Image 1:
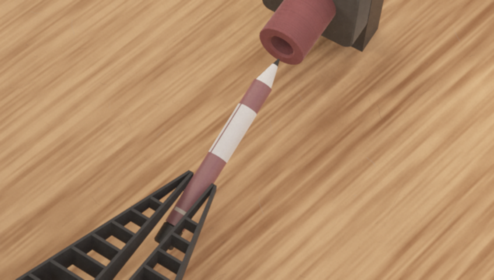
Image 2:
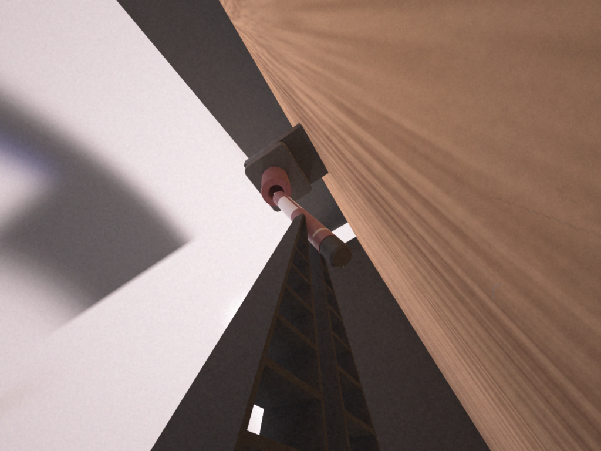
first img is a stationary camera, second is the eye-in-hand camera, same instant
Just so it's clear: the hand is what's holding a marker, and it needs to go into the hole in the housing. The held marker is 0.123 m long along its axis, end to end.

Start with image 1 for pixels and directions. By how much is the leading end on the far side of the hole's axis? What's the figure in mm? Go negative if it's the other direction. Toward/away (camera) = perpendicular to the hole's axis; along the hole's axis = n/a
-1.3

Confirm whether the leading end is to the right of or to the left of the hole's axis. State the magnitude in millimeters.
3.2 mm right

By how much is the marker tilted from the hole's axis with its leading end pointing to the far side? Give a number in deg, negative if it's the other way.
-14
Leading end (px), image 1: (278, 59)
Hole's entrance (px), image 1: (280, 47)
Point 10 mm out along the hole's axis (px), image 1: (271, 59)
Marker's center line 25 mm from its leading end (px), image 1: (256, 95)
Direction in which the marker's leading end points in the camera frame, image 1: [0.52, -0.84, 0.17]
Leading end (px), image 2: (274, 193)
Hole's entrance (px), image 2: (276, 192)
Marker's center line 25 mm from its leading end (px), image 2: (282, 200)
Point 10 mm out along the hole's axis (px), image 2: (277, 196)
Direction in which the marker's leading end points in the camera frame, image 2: [-0.35, -0.36, 0.86]
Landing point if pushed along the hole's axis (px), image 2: (274, 190)
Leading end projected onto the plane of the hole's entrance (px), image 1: (286, 49)

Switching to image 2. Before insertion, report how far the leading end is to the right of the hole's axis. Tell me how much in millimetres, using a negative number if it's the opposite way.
-1.9

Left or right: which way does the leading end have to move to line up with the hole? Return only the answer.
Right
